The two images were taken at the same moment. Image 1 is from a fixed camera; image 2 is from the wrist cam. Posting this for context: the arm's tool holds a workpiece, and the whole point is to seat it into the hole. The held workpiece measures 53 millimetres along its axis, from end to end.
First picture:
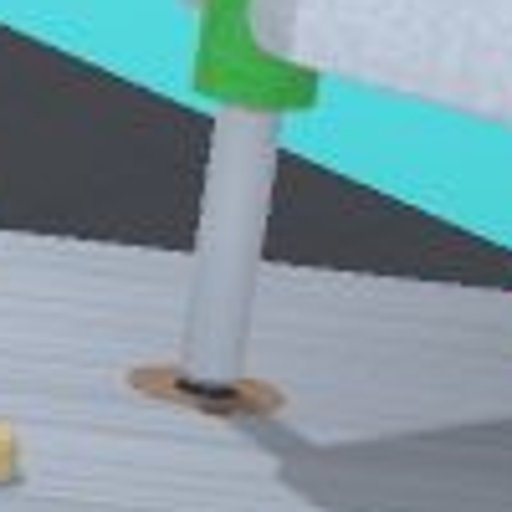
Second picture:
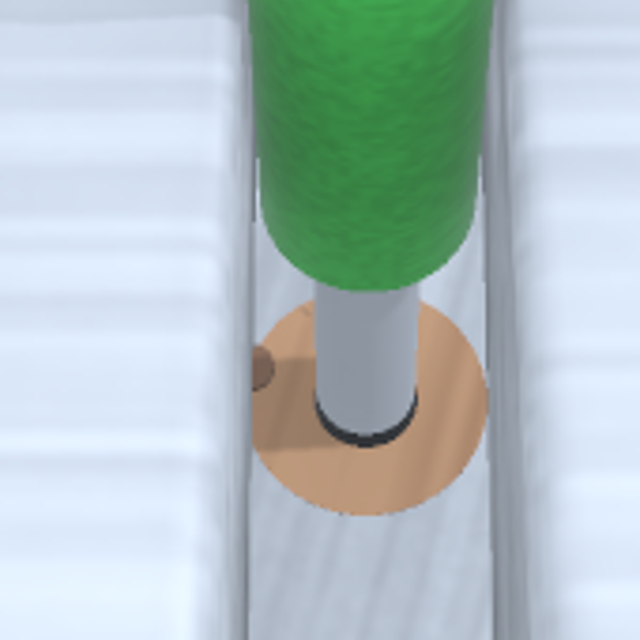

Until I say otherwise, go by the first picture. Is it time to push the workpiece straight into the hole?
Yes. It's lined up and straight, so slide it straight in.
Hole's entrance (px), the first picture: (206, 389)
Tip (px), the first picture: (207, 380)
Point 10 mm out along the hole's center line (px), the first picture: (231, 232)
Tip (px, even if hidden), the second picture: (365, 393)
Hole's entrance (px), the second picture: (365, 399)
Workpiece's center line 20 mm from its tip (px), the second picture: (368, 167)
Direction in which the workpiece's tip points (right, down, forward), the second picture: [0.00, 0.52, 0.85]
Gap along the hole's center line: 1 mm
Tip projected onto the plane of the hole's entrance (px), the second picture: (365, 399)
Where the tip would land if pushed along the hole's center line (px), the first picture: (206, 389)

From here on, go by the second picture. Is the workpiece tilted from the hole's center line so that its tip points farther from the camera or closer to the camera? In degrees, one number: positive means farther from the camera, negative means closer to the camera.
0.0
